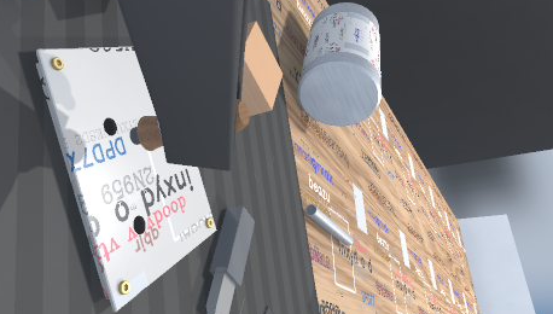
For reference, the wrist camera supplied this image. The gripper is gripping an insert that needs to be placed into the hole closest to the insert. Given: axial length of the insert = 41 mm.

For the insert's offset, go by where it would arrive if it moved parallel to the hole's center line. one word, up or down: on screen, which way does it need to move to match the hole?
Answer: up

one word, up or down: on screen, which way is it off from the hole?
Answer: down

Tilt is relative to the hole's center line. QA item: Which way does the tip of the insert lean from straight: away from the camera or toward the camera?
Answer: The tip leans 2° toward the camera.

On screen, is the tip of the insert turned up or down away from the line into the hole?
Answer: up

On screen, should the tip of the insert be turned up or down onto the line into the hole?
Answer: down

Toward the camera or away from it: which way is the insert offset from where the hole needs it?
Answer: Toward
